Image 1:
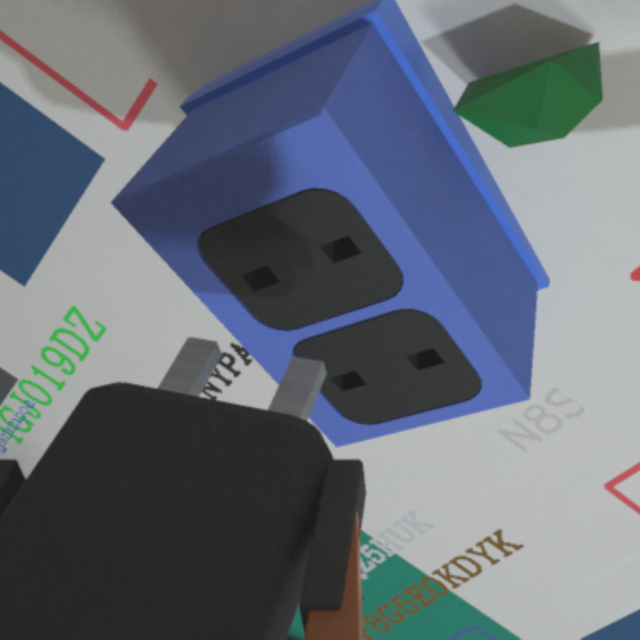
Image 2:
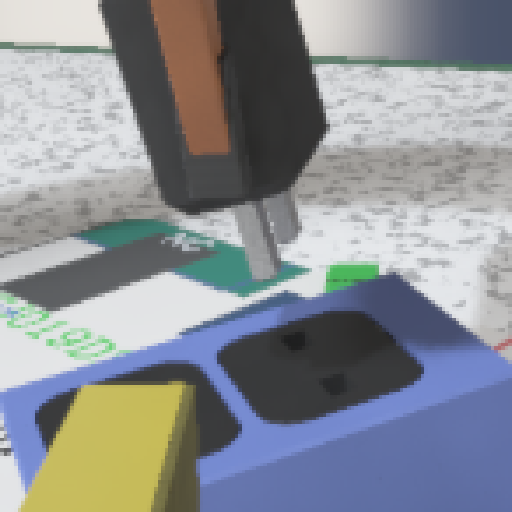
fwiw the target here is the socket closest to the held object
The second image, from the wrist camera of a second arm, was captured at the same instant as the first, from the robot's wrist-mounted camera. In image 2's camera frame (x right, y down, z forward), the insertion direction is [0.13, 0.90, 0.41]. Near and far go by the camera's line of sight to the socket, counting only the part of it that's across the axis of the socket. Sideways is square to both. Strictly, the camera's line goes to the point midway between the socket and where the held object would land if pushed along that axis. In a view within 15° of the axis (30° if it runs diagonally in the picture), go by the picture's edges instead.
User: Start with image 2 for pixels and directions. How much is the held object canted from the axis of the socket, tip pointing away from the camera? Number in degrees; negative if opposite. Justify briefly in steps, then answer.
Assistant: If it were straight, the held object would be seen about 68° from end-on
It's seen about 75° from end-on
Its back end leans 75 - 68 = 7° away from the camera, so its tip points towards the camera
So: -7

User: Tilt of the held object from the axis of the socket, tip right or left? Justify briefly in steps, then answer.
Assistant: Tip at (280, 256)
20 mm back along its center line: (249, 153)
If it were straight, that would be at (261, 154)
The difference has a component of 12.1 px left
At about 5.56 px/mm, that's 12.1 / 5.56 = 2.2 mm
Its back end leans asin(2.2 / 20) = 6° that way, so its tip points right
So: right

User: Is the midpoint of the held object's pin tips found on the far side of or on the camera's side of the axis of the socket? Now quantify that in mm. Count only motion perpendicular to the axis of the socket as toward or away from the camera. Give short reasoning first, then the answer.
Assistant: Image 2: tip at (280, 256), socket at (316, 361)
Image 1: tip at (257, 353), socket at (299, 264)
Let g be the gap along the axis, d the offset away from image 2's camera, and s the offset to the right in image 2
s ≈ -3.2 mm
In image 2 it looks 20.4 mm out along the axis: 0.89 g + 0.45 d = 20.4
In image 1 it looks 0.0 mm across the axis (right is positive): -0.78 d - 0.62 s = 0.0
Solving: g = 21.6 mm, d = 2.5 mm
So: 2.5 mm to the far side

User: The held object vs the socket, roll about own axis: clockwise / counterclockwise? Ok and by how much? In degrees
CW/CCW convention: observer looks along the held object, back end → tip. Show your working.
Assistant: Across its tip, its midline runs from (270, 258) to (290, 254)
Matched to the socket, that would run from (270, 260) to (290, 252)
So it's rolled about 28° clockwise
So: 28 degrees clockwise

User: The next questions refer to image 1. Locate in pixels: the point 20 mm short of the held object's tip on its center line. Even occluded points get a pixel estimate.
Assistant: (208, 450)

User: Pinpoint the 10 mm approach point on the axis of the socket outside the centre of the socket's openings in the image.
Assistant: (284, 297)

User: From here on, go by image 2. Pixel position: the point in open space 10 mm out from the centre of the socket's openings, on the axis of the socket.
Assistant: (308, 314)

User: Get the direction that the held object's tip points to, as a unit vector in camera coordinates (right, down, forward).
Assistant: [0.25, 0.92, 0.31]

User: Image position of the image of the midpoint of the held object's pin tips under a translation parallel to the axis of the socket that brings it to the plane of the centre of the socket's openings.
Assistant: (299, 358)

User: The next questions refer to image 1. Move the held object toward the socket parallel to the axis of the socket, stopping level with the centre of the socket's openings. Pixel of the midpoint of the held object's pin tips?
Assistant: (293, 276)

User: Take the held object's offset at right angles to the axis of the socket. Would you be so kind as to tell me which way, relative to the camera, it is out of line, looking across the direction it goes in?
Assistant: Away from the camera

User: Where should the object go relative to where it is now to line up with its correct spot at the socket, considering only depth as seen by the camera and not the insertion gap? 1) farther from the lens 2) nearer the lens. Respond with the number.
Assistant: 2
